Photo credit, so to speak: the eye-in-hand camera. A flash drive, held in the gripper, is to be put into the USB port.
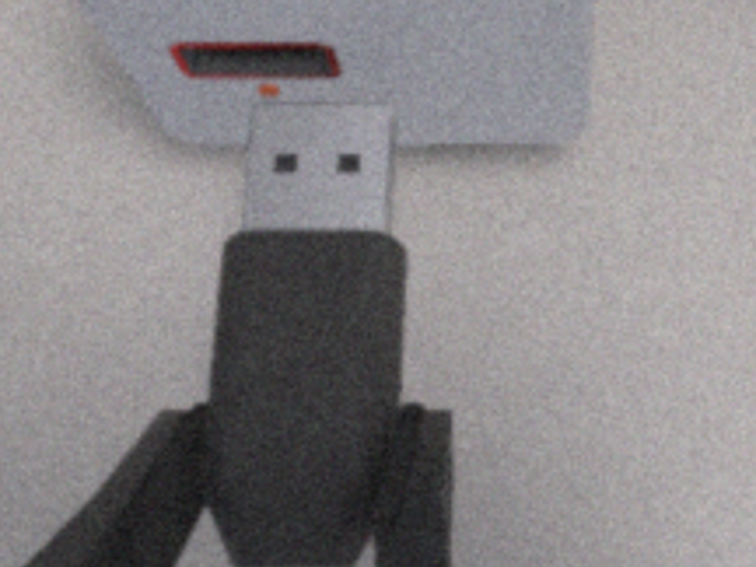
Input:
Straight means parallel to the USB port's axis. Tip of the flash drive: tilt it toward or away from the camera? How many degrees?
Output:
Away, 2°
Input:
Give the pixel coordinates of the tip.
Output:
[326, 111]
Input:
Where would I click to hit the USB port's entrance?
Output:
[256, 61]
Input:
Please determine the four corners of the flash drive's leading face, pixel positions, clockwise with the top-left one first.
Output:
[251, 101], [392, 101], [398, 121], [262, 121]
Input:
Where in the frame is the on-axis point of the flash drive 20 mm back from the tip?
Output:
[309, 337]
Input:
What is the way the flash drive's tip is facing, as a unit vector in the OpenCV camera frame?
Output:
[0.00, -0.93, 0.37]
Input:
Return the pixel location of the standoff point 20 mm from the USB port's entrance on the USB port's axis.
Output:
[234, 277]
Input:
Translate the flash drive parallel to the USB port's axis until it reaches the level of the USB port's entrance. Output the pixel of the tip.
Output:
[330, 62]
